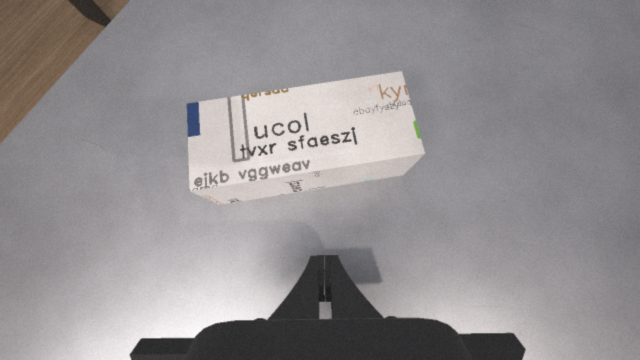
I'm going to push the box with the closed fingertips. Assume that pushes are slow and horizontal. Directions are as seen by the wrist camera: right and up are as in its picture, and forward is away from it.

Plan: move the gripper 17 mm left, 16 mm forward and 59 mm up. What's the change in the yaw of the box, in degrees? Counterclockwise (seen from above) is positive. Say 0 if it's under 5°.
-15
